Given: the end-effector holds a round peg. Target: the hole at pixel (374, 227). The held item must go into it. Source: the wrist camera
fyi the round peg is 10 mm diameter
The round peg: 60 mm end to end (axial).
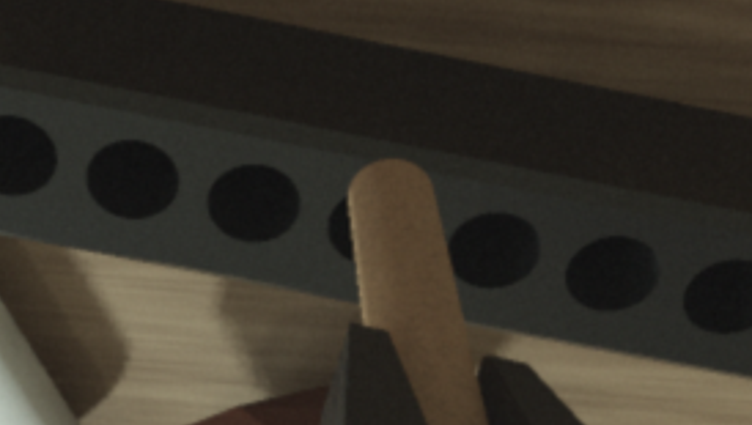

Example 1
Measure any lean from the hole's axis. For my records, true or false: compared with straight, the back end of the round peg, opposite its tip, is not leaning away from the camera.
True
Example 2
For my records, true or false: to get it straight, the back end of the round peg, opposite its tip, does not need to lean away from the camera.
False
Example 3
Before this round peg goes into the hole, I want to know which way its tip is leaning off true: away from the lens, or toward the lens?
Away from the lens
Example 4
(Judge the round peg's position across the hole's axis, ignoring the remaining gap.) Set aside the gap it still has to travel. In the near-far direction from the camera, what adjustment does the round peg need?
Move it farther from the camera.
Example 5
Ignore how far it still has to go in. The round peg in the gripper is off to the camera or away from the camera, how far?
To the camera, 9.3 mm.
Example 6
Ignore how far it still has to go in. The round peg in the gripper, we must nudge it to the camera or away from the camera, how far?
Away from the camera, 9.3 mm.
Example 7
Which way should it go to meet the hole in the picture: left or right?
Left
